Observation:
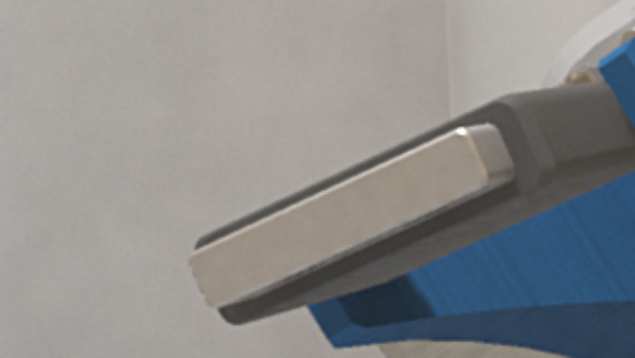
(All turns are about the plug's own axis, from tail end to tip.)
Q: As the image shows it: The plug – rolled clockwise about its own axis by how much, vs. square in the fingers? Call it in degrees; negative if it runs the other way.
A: +9
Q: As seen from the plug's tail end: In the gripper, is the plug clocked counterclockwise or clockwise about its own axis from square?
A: Counterclockwise
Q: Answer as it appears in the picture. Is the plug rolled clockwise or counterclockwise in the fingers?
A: Clockwise
